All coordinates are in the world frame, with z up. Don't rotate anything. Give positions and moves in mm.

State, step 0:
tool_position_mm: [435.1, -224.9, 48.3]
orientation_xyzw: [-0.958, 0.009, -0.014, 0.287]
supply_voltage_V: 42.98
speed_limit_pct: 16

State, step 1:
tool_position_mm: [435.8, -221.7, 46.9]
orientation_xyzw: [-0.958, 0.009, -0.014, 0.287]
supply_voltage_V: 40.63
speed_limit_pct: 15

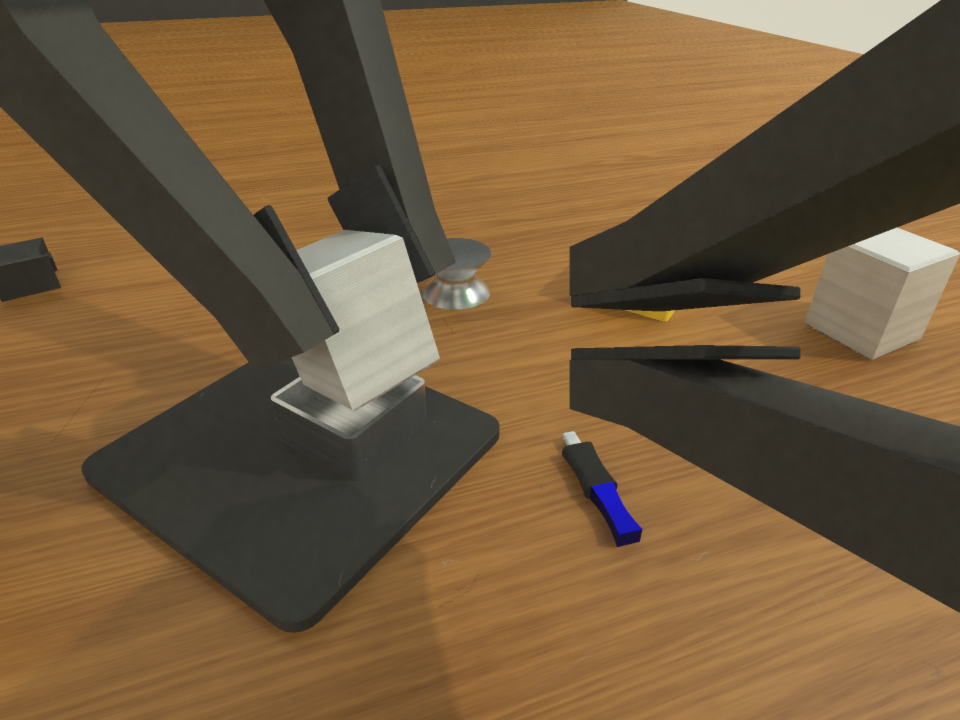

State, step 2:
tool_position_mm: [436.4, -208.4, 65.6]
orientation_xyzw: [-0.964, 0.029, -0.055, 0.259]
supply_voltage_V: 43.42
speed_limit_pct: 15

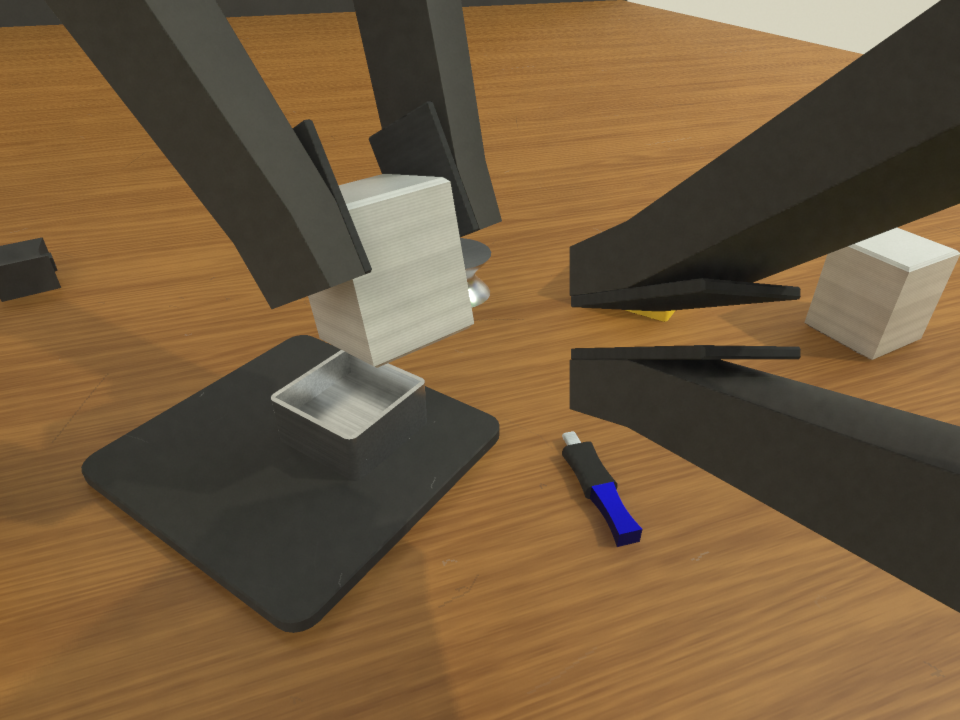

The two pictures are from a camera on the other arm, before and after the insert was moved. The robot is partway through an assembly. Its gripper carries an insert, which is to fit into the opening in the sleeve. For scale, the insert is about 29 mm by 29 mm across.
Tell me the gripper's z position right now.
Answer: 65.6
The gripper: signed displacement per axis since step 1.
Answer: [0.6, 13.3, 18.7]
